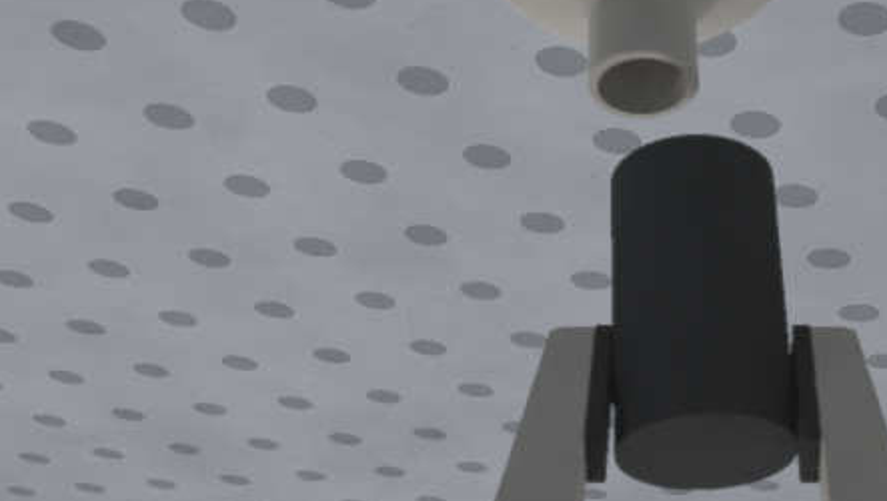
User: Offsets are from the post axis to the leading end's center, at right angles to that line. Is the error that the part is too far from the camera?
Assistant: Yes
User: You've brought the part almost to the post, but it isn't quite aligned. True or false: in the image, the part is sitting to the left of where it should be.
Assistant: False
